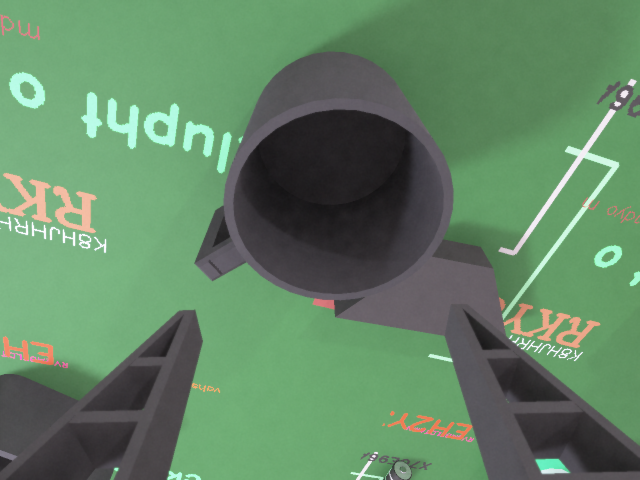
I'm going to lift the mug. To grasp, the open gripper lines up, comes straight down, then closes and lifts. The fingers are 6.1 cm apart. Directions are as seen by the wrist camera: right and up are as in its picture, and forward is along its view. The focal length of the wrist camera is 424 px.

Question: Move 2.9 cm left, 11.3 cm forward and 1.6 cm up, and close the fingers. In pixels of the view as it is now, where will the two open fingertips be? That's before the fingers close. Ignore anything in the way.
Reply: [205, 249] and [324, 246]

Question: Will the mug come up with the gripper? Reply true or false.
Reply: false

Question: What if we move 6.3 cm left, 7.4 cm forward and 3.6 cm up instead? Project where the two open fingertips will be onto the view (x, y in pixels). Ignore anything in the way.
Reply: [100, 205] and [244, 202]

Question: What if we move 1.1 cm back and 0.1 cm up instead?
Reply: [184, 329] and [463, 323]
